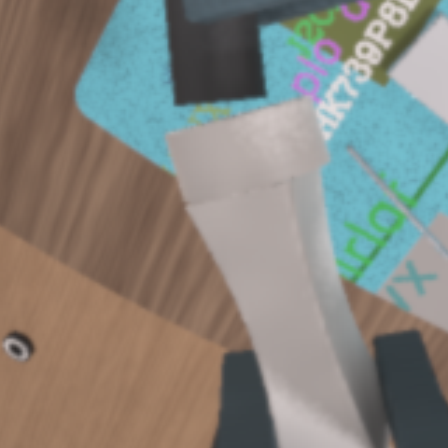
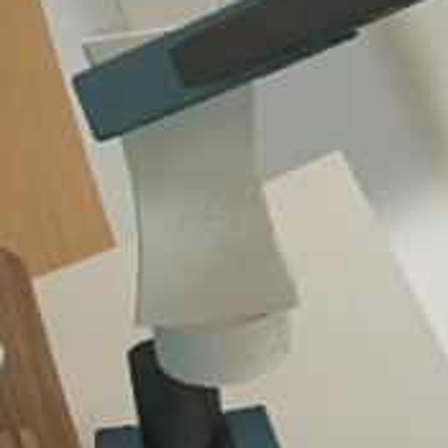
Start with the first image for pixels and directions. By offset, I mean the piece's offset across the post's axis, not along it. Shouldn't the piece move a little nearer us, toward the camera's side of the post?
No
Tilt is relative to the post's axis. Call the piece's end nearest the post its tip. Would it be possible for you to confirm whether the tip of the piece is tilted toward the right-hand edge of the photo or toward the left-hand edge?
It is tilted toward the left-hand edge.
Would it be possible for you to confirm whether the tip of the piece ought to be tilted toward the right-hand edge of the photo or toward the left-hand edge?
It ought to be tilted toward the right-hand edge.
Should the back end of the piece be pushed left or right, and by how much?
Left, 9.5°
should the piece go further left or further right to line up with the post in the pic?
further left
